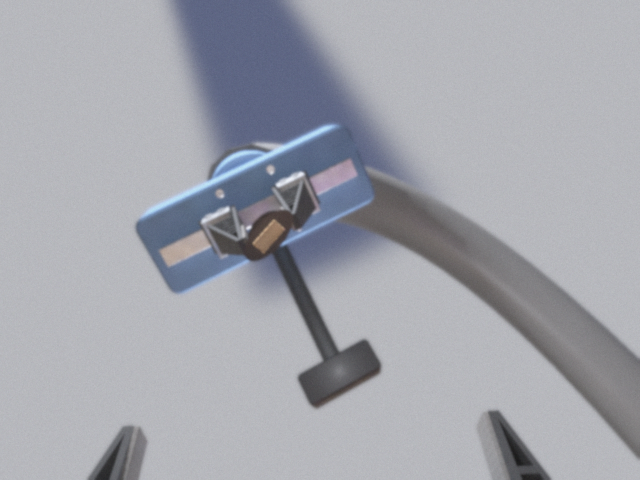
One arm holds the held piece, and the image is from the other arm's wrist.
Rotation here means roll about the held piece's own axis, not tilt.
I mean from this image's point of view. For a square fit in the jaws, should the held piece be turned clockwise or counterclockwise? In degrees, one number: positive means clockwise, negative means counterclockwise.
22
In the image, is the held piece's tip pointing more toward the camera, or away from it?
Toward
